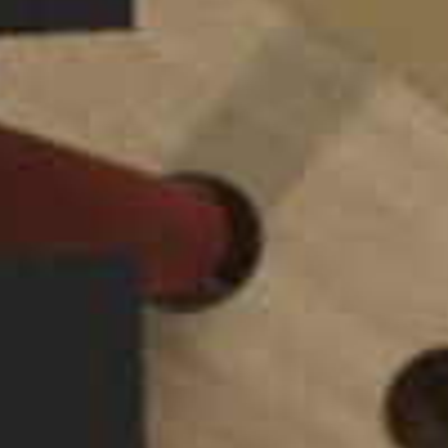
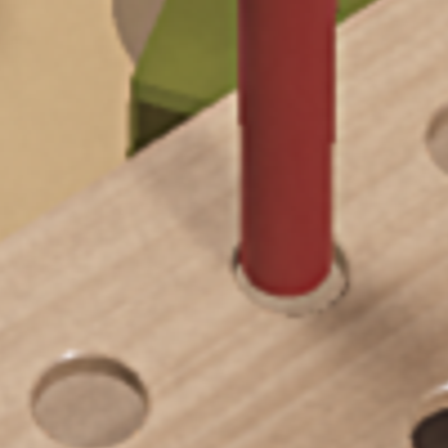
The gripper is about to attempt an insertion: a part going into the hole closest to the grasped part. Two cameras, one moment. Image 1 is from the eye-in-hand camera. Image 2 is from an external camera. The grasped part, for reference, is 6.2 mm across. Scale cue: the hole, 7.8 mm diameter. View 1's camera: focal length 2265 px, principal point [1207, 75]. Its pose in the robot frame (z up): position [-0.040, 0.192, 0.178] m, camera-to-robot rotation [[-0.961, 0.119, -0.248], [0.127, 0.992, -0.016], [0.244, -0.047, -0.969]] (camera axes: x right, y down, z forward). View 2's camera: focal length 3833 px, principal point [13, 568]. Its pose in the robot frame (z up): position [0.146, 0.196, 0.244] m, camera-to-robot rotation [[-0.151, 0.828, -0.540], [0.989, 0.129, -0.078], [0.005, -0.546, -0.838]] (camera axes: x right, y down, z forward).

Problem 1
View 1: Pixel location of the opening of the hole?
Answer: [189, 241]
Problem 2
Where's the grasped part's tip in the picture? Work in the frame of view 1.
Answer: [170, 237]
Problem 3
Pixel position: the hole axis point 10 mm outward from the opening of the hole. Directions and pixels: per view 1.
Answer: [153, 246]
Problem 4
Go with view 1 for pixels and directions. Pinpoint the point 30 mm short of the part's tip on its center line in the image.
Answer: [34, 209]
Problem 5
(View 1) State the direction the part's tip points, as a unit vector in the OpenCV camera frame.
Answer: [-0.24, 0.11, 0.96]
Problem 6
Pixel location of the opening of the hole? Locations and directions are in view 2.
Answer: [291, 266]
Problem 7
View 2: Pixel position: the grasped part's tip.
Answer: [286, 261]
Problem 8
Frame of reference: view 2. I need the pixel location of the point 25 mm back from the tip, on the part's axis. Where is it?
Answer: [286, 12]
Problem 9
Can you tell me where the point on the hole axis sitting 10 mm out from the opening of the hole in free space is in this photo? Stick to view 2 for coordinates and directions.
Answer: [301, 173]
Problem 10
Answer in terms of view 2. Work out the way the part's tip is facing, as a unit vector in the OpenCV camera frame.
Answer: [0.06, 0.56, 0.83]
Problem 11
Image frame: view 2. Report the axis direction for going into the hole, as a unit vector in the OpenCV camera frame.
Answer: [-0.01, 0.55, 0.84]
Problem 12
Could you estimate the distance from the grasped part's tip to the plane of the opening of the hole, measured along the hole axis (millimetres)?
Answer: 1 mm
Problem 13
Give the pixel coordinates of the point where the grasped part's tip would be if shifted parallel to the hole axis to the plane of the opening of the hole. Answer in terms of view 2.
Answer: [285, 274]
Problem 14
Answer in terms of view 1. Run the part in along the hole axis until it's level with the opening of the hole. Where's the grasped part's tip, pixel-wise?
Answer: [175, 237]
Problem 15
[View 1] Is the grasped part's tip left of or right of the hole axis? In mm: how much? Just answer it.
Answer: Left, 1 mm
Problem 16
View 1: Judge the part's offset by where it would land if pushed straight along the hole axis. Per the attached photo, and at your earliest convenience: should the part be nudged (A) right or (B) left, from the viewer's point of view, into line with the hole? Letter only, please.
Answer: A
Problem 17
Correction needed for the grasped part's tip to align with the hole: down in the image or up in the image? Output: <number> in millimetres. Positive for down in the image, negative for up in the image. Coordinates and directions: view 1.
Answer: 0
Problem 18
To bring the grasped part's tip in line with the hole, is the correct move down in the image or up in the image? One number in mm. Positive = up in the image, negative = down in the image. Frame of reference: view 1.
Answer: 0
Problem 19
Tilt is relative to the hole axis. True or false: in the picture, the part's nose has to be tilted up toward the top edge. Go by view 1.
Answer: True
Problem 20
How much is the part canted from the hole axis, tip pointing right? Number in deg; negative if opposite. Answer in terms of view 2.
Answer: 4
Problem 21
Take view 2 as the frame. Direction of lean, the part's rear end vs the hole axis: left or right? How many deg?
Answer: Left, 4 degrees
